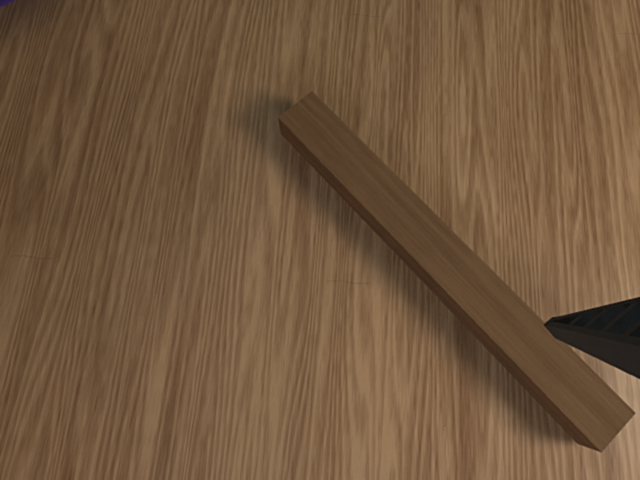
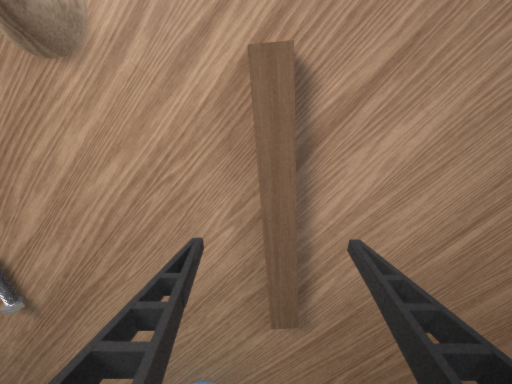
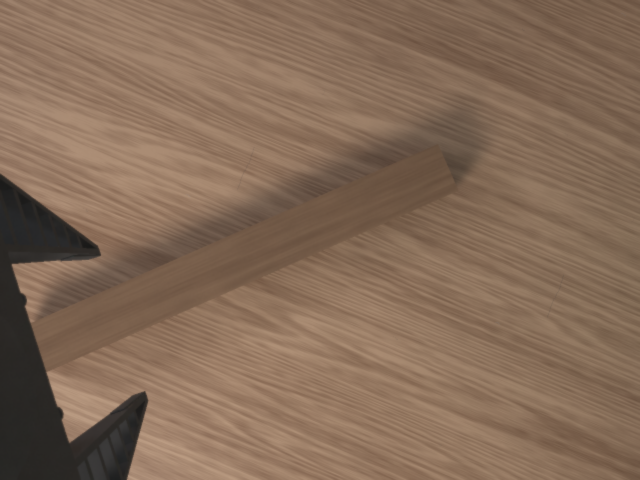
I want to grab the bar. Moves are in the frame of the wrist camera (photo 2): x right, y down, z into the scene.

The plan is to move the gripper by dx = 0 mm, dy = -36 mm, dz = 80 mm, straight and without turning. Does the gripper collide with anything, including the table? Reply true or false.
false

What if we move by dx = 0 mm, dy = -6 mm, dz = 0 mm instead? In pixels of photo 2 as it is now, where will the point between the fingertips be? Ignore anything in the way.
(276, 230)

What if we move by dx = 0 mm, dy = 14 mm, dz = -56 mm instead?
(298, 371)

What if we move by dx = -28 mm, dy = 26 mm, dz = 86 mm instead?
(232, 252)
